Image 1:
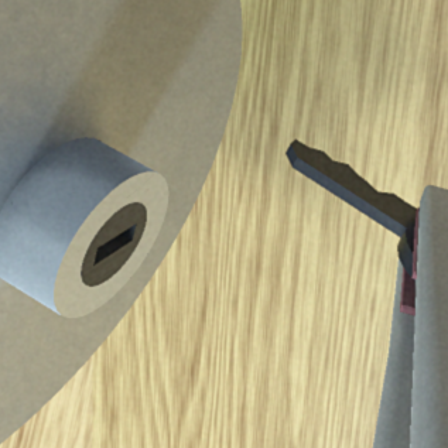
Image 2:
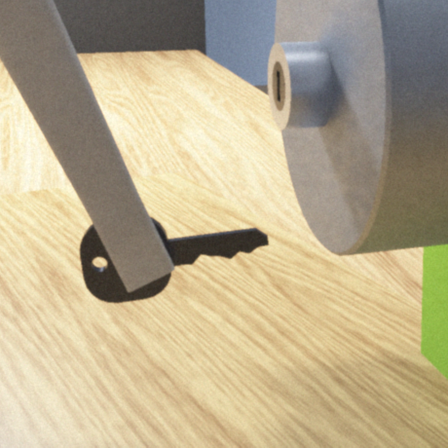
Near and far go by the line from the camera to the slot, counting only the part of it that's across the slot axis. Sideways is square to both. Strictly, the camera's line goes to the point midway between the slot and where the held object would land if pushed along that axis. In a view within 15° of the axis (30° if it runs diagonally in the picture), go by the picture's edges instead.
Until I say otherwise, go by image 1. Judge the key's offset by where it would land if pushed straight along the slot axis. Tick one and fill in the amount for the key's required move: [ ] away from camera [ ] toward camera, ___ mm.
Toward camera, 33 mm
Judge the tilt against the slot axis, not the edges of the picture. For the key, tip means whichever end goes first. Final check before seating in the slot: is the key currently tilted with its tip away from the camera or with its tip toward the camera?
It is tilted with its tip 10° toward the camera.
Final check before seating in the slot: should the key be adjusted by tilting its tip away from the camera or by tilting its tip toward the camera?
It should be adjusted by tilting its tip 10° away from the camera.
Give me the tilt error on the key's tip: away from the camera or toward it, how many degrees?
Toward the camera, 10°
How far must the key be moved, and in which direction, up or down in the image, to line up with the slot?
27 mm down
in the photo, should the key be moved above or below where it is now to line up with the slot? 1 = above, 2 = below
2
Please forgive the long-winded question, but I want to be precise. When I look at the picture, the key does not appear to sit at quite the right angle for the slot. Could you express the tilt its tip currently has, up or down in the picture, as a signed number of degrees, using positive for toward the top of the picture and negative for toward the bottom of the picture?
+5°
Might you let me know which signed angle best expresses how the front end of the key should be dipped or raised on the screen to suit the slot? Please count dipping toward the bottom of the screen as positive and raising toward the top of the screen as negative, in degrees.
+5°
